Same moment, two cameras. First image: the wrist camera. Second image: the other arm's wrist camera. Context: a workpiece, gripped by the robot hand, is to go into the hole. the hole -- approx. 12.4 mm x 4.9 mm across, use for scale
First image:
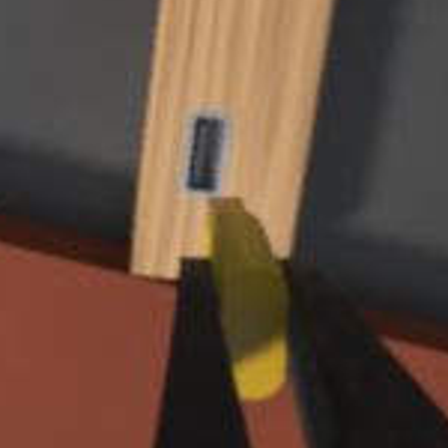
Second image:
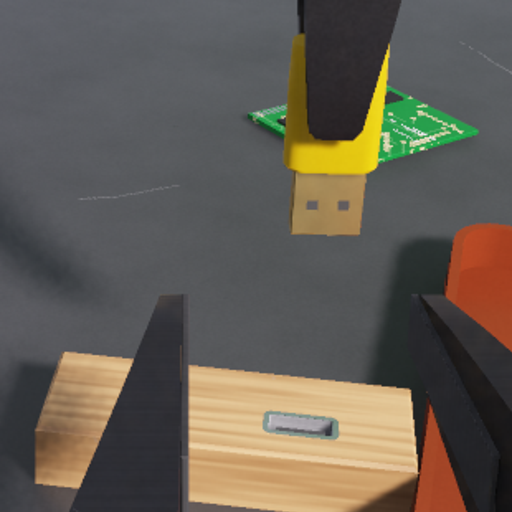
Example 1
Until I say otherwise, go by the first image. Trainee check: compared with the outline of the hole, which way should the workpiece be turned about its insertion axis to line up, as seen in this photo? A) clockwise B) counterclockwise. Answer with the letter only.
A
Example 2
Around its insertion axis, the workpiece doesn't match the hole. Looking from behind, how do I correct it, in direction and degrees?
Clockwise by 6°
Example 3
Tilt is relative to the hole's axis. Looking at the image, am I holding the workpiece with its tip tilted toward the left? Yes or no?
Yes
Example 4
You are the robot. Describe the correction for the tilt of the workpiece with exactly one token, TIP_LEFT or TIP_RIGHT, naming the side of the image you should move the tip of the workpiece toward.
TIP_RIGHT
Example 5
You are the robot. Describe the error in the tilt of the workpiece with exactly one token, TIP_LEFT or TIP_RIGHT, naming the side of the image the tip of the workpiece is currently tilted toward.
TIP_LEFT
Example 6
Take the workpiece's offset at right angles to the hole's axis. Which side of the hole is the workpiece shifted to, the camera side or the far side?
The camera side, 1.0 mm.
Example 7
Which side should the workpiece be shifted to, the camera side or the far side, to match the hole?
The far side, 1.0 mm.
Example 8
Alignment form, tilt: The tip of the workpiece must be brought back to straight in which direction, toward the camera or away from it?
The tip must be brought back 2° toward the camera.
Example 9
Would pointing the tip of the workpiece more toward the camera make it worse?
No
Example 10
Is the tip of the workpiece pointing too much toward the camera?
No
